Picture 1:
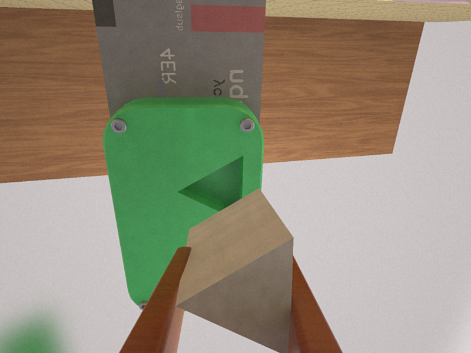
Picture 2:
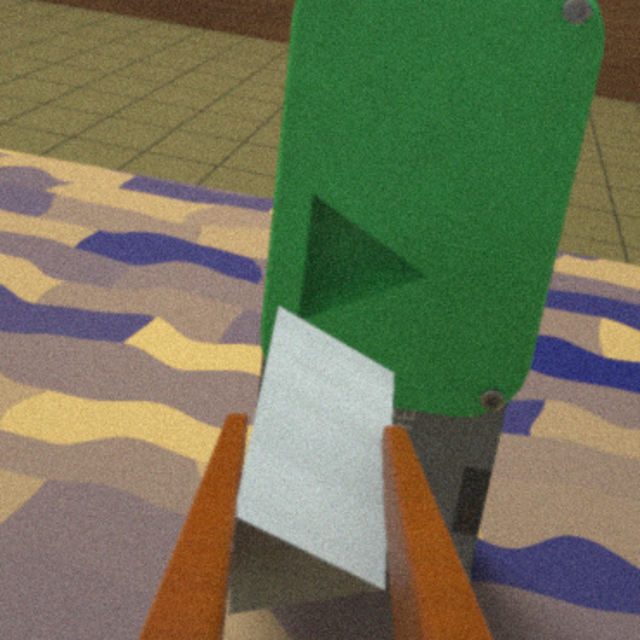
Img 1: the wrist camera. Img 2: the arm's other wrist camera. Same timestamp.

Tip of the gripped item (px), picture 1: [235, 227]
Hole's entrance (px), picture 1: [220, 190]
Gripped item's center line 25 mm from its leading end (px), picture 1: [249, 283]
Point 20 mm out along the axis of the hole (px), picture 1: [224, 227]
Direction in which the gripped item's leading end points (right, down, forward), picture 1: [-0.08, -0.19, 0.98]
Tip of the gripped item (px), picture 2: [314, 362]
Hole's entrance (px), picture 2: [345, 264]
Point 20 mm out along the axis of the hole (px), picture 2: [336, 330]
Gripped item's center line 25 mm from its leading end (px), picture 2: [288, 533]
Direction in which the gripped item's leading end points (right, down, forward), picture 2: [0.08, -0.54, 0.84]
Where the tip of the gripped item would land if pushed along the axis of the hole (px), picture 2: [329, 277]
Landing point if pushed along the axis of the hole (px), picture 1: [228, 182]
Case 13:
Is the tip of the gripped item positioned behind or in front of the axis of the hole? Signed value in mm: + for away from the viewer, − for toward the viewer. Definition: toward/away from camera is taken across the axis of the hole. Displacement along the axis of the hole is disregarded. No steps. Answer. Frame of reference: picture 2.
2.8
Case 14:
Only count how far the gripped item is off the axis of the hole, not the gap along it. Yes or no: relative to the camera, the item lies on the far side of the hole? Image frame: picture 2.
Yes
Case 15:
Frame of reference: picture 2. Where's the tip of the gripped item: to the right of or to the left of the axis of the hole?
Left
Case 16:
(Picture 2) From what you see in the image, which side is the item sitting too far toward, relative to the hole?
The left
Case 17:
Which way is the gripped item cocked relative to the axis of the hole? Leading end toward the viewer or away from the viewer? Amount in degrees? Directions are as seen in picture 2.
Toward, 14°
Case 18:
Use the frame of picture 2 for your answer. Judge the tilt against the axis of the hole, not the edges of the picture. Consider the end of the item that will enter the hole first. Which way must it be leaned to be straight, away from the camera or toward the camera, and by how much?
Away from the camera, 14°
